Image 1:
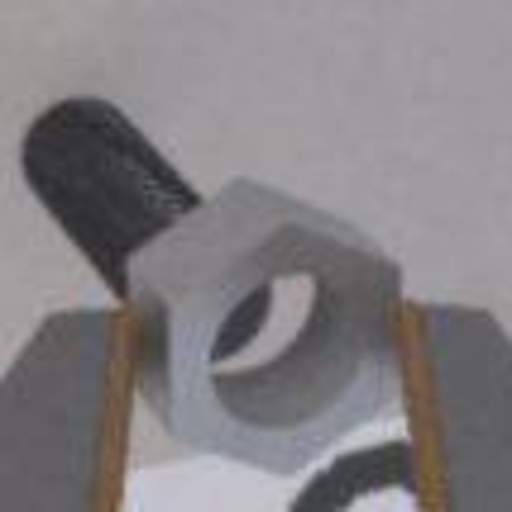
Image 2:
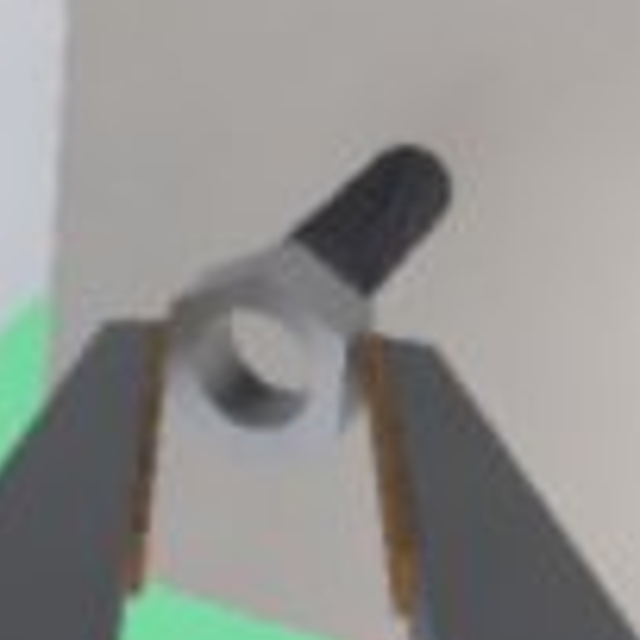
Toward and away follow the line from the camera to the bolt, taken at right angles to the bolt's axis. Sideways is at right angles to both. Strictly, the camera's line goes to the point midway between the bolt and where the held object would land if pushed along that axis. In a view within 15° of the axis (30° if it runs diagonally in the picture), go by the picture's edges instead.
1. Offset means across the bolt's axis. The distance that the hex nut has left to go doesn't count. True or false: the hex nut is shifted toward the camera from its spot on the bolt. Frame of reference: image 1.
True

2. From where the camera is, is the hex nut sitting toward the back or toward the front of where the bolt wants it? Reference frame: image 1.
front

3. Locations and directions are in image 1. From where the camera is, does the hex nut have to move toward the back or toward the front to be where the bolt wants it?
back

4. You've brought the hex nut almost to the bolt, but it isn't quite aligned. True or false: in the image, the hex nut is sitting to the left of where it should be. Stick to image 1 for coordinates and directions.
False

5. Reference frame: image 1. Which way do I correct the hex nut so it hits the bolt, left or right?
left

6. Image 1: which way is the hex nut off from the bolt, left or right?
right
